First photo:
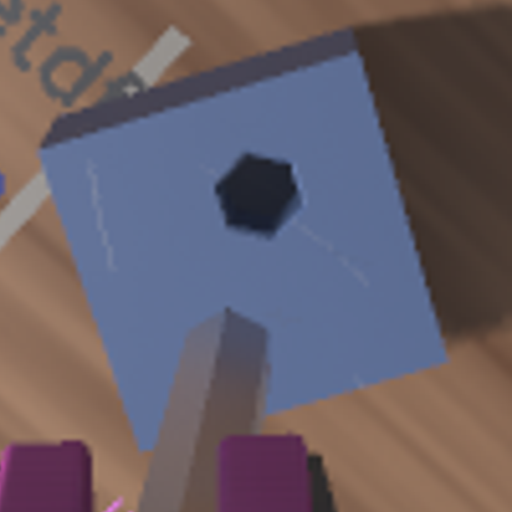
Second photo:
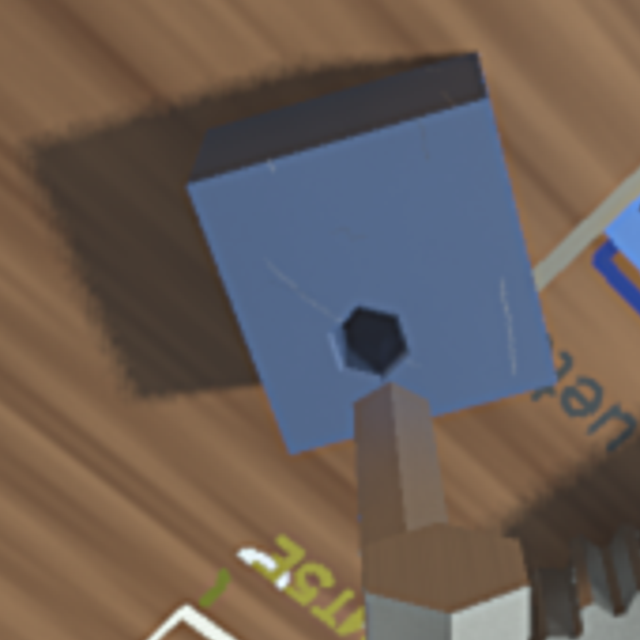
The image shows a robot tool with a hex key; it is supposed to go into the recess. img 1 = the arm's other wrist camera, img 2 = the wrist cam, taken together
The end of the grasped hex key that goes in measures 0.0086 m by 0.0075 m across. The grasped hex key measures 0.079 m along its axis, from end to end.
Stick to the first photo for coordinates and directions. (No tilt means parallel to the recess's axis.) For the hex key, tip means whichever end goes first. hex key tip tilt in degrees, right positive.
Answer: 3
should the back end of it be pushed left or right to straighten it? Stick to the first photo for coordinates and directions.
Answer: right
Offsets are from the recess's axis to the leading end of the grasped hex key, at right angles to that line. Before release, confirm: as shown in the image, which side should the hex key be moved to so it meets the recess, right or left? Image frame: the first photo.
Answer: Right
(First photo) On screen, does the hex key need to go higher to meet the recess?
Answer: Yes
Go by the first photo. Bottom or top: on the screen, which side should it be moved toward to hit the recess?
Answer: top
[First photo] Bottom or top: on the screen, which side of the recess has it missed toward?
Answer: bottom
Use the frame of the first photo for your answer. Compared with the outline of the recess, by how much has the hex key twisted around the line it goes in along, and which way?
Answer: Clockwise, 15°.
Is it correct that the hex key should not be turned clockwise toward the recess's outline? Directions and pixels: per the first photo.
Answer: Yes
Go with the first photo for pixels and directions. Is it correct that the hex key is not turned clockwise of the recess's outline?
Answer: No
